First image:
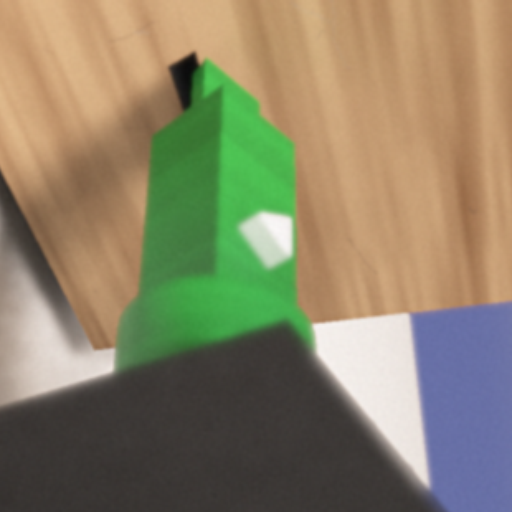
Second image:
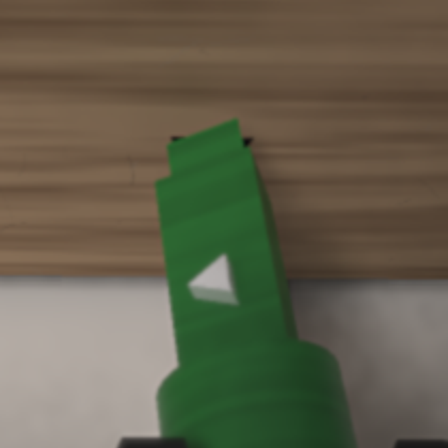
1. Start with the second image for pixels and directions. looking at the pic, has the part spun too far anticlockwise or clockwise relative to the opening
anticlockwise
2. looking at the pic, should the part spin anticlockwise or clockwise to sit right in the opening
clockwise
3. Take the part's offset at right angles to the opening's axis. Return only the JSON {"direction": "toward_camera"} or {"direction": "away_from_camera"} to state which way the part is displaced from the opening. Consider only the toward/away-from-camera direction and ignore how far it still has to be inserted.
{"direction": "toward_camera"}
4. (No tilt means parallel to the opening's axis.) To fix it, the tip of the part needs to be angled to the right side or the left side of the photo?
It needs to be angled to the right side.
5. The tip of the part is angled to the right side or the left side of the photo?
It is angled to the left side.
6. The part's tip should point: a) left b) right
b
